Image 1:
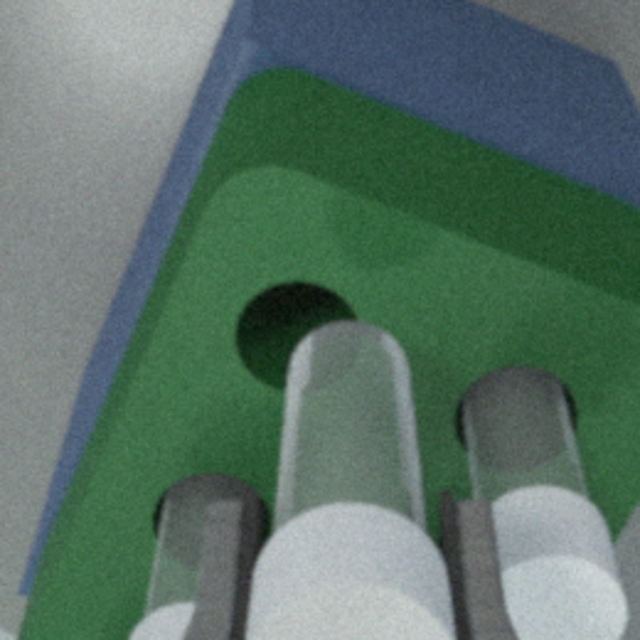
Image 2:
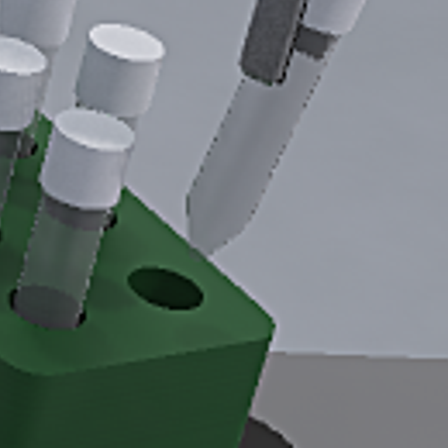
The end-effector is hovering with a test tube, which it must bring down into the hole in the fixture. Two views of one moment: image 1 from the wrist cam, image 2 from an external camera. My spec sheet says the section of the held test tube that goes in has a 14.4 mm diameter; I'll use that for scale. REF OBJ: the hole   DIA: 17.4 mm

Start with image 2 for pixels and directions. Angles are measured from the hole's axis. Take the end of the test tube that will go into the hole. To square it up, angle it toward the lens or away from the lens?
Toward the lens

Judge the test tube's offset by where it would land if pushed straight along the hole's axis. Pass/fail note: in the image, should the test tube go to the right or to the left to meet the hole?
To the left

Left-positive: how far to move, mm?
4.3 mm

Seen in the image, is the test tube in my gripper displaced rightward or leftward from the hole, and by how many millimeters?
Rightward, 4.3 mm

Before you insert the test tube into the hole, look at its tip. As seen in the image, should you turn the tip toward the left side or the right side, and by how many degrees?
The right side, 8 degrees

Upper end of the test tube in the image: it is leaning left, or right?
right

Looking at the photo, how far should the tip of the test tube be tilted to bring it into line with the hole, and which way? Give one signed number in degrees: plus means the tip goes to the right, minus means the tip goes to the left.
8°

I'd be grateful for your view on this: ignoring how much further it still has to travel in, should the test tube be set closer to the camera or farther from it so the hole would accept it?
farther

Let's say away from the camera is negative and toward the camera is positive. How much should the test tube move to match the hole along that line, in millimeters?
-9.1 mm
